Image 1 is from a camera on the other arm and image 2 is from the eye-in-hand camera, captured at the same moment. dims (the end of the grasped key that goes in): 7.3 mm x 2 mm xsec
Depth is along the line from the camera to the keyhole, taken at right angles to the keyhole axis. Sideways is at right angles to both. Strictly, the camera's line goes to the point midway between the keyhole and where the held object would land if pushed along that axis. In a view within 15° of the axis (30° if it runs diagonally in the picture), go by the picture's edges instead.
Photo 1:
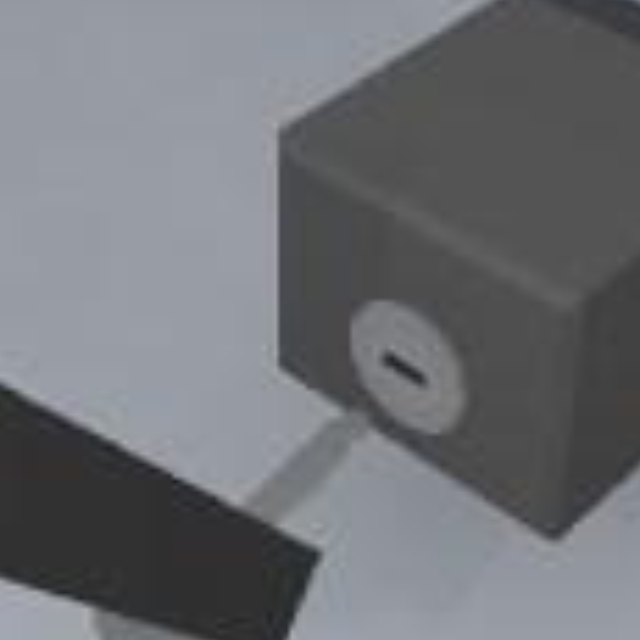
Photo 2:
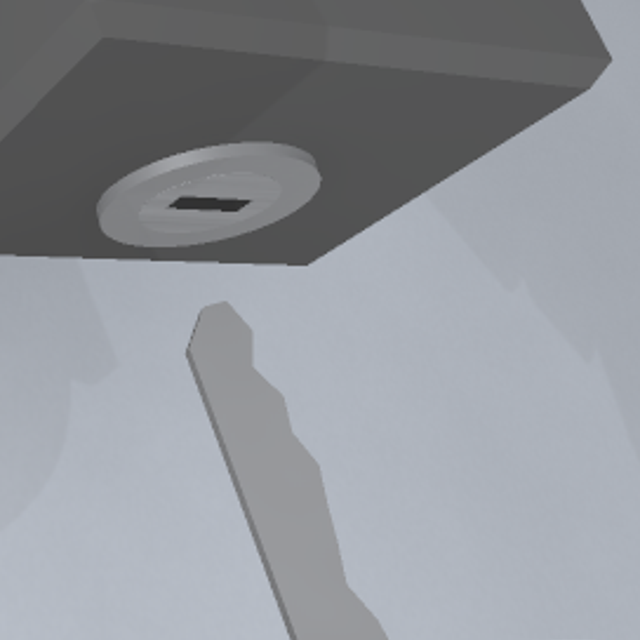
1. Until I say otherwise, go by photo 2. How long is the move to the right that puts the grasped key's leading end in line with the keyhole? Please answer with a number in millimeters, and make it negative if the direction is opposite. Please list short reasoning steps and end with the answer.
Leading end at (212, 306), keyhole at (209, 203)
Gap along the axis ≈ 8.4 mm
Pushed straight in, it lands at (188, 218)
Its miss has a component of 24.2 px to the left
Scale that way ≈ 10.82 px/mm
Offset = 24.2 / 10.82 = 2.2 mm
Answer: 2.2
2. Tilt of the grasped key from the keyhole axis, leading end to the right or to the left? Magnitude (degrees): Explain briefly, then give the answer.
Leading end at (212, 306)
20 mm back along its center line: (307, 550)
If it were straight, that would be at (281, 554)
The difference has a component of 26.0 px to the right
At about 12.49 px/mm, that's 26.0 / 12.49 = 2.1 mm
Its rear end leans asin(2.1 / 20) = 6° that way, so its leading end points to the left
Answer: 6 degrees left
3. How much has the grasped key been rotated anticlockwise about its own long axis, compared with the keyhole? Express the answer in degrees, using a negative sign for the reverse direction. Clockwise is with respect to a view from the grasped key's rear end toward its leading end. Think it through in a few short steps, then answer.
Across its leading end, its midline runs from (201, 309) to (224, 303)
Matched to the keyhole, that would run from (203, 308) to (222, 305)
So it's rolled about 23° anticlockwise
Answer: 23
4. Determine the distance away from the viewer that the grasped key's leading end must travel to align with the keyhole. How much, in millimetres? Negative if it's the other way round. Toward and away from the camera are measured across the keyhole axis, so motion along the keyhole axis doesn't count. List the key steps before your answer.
Photo 2: leading end at (212, 306), keyhole at (209, 203)
Photo 1: leading end at (363, 416), keyhole at (404, 369)
Let g be the gap along the axis, d the offset away from photo 2's camera, and s the offset to the right in photo 2
s ≈ -2.2 mm
In photo 2 it looks 8.7 mm out along the axis: 0.94 g + 0.34 d = 8.7
In photo 1 it looks 1.7 mm across the axis (down is positive): 0.96 d + 0.29 s = 1.7
Solving: g = 8.4 mm, d = 2.4 mm
Answer: -2.4
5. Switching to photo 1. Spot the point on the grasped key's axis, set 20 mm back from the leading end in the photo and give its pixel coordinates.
(277, 503)
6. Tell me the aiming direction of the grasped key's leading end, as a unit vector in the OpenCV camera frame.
[0.54, -0.47, 0.70]
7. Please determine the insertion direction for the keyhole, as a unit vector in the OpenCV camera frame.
[0.64, -0.42, 0.64]
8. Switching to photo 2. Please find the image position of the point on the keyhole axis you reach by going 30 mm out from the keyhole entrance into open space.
(315, 568)
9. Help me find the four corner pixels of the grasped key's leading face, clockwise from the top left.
(203, 306), (226, 300), (222, 307), (199, 313)
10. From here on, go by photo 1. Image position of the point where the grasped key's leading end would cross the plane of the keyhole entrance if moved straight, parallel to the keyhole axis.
(402, 386)
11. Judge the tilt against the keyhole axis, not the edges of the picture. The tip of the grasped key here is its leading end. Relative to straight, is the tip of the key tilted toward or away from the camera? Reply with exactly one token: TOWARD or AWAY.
AWAY
